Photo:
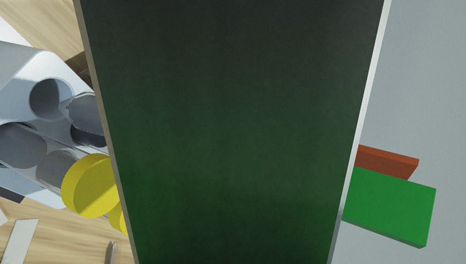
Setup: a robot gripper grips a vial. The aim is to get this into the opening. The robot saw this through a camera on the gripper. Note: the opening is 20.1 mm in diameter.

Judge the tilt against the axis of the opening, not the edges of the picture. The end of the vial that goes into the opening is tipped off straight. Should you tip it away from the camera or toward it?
away
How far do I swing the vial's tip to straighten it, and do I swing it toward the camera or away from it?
3°, away from the camera
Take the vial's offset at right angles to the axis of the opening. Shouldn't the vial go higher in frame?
Yes
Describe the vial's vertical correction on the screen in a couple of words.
Move it up
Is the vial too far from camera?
Yes
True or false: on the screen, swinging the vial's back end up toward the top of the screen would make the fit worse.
True
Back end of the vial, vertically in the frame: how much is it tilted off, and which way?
4°, up
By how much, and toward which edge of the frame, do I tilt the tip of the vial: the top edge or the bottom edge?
4° toward the top edge
